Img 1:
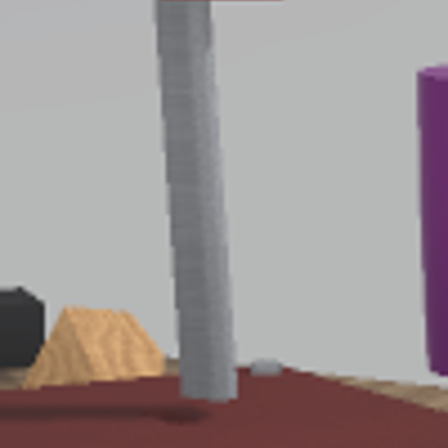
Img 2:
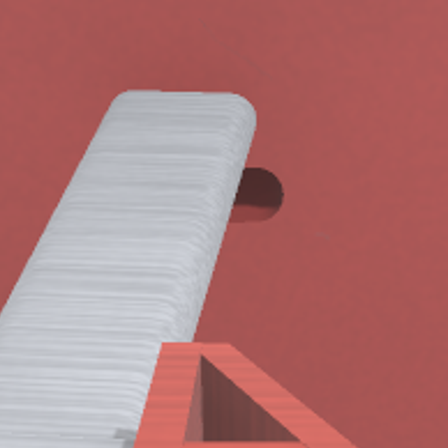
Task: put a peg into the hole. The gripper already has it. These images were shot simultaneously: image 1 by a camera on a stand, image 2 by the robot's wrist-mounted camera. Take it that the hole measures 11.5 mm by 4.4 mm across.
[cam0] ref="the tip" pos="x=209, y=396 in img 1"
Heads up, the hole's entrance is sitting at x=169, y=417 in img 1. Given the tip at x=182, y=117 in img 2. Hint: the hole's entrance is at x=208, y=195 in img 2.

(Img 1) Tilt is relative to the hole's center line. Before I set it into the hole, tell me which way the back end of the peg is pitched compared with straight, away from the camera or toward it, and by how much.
Away from the camera by 3.6°
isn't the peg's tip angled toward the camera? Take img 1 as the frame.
yes
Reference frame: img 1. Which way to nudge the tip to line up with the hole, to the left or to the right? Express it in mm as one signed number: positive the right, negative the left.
-5.2
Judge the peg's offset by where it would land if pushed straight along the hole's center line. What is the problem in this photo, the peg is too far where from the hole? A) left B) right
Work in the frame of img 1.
B
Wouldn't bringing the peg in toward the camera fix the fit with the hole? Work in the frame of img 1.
Yes
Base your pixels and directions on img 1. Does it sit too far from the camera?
Yes.
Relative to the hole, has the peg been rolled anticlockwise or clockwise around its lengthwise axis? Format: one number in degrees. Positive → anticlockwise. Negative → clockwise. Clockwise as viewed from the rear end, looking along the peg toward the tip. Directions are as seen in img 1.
-1.0
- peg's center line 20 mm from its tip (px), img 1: x=198, y=241
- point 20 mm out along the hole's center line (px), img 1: x=168, y=262
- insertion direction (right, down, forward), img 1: [0.01, 0.99, 0.10]
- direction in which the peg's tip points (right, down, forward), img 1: [0.07, 1.00, 0.03]
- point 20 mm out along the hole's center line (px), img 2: x=193, y=311
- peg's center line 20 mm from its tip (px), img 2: x=135, y=233
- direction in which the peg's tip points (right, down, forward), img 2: [0.10, -0.57, 0.81]
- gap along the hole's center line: 1.8 mm
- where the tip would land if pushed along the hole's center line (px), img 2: x=184, y=109
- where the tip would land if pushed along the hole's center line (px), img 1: x=209, y=410
